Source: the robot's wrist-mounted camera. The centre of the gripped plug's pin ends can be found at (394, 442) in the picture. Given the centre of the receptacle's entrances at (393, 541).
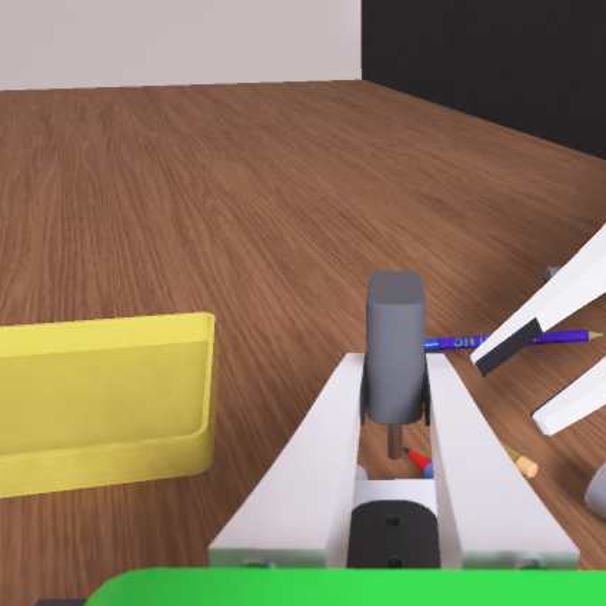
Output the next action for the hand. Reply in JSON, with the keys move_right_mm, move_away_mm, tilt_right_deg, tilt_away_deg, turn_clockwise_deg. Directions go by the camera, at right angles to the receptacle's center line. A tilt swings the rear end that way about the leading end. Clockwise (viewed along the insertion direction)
{"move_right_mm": 0.4, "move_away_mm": -4.6, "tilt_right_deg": 1, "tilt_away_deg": -10, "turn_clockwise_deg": -3}
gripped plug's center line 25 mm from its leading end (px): (395, 368)
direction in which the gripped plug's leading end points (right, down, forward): [-0.01, 0.93, 0.36]
